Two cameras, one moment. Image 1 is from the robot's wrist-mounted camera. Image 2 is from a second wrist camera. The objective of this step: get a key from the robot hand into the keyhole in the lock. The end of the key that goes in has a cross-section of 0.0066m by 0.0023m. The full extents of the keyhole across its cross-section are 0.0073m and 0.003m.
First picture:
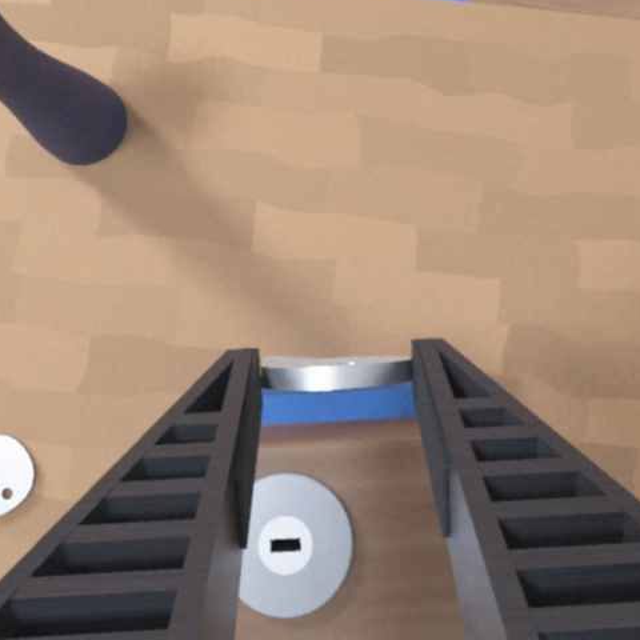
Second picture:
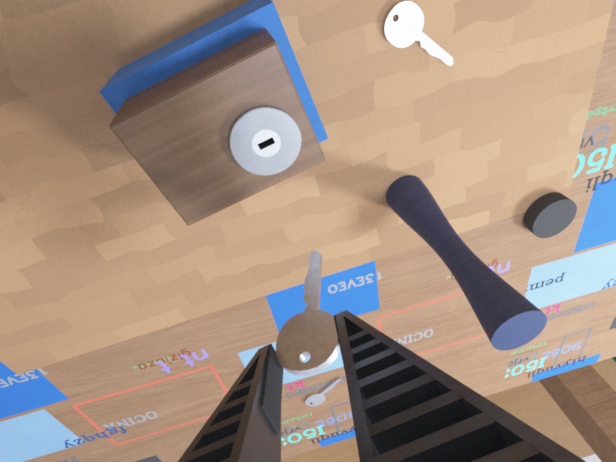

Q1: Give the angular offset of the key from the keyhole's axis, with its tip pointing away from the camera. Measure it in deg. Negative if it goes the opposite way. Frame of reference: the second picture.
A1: -3
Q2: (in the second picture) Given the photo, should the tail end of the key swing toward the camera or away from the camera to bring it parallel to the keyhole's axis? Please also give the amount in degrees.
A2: toward, 3°
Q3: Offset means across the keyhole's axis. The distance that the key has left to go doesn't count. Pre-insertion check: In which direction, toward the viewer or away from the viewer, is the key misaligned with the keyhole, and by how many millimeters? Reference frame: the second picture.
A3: Away from the viewer, 43 mm
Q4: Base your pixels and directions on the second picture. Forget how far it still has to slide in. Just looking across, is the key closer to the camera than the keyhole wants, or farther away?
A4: farther away
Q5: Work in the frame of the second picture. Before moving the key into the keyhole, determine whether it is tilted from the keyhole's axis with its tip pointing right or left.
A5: right
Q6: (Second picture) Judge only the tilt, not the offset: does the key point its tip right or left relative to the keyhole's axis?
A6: right
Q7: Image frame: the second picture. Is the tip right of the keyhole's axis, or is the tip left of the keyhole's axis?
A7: right
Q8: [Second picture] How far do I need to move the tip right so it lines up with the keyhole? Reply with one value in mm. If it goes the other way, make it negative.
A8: -5
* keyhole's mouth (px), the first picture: (285, 545)
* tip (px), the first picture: (274, 361)
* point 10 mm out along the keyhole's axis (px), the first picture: (282, 557)
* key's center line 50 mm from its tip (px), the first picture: (347, 373)
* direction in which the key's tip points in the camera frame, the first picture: [-0.29, 0.22, 0.93]
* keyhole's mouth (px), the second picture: (266, 143)
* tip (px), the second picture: (314, 252)
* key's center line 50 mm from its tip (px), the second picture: (307, 355)
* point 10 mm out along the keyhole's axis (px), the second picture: (269, 152)
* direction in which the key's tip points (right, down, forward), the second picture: [0.07, -0.67, 0.74]
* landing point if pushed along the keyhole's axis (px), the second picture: (302, 216)
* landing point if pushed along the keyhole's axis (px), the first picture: (282, 354)
